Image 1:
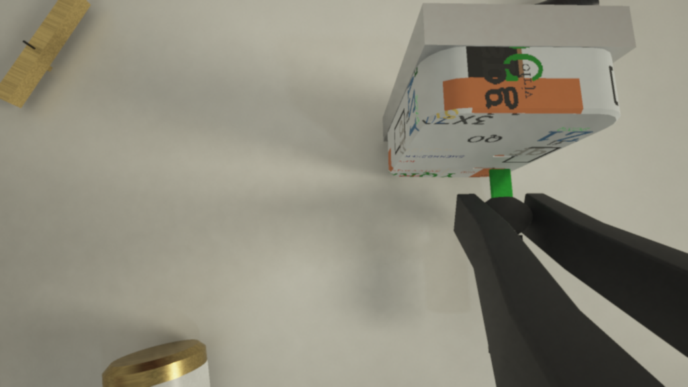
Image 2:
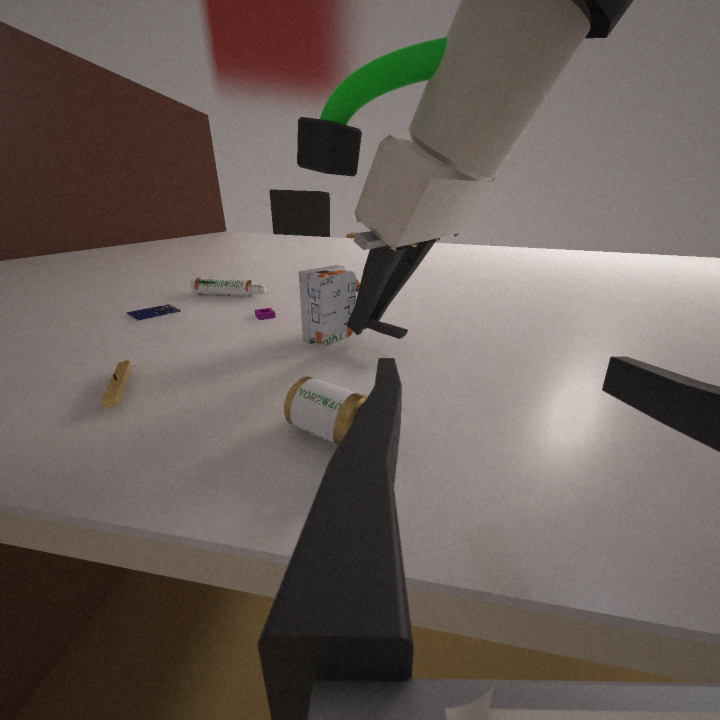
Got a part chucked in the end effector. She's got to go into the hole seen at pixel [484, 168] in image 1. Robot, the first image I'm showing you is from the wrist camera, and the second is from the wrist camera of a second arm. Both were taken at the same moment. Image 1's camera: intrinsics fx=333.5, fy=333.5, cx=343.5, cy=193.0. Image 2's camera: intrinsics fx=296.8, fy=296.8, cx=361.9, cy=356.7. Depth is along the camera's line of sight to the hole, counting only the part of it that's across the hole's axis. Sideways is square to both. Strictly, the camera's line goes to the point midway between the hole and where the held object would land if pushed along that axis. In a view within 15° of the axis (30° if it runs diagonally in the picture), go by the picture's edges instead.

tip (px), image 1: [499, 169]
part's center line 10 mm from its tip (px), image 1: [502, 198]
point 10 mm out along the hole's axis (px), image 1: [486, 196]
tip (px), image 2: [350, 317]
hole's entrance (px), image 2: [346, 323]
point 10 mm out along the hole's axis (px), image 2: [354, 325]
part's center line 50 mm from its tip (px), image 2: [394, 331]
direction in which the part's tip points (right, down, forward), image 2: [-0.78, -0.31, 0.55]
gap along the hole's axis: 2 mm
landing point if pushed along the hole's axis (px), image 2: [348, 316]
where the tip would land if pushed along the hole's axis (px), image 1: [499, 164]
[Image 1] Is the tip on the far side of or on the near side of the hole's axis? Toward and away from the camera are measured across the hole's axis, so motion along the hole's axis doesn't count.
near side
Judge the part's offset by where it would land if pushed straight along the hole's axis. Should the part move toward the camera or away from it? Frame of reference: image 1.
away
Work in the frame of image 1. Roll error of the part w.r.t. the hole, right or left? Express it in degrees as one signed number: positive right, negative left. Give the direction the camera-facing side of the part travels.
-3
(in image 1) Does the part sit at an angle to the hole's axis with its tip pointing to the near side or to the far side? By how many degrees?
0°
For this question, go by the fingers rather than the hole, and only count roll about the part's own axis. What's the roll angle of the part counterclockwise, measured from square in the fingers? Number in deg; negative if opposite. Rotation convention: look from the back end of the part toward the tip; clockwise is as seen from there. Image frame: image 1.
0
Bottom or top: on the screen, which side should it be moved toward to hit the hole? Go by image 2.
bottom
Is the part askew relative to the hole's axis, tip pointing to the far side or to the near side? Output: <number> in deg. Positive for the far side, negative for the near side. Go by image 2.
0
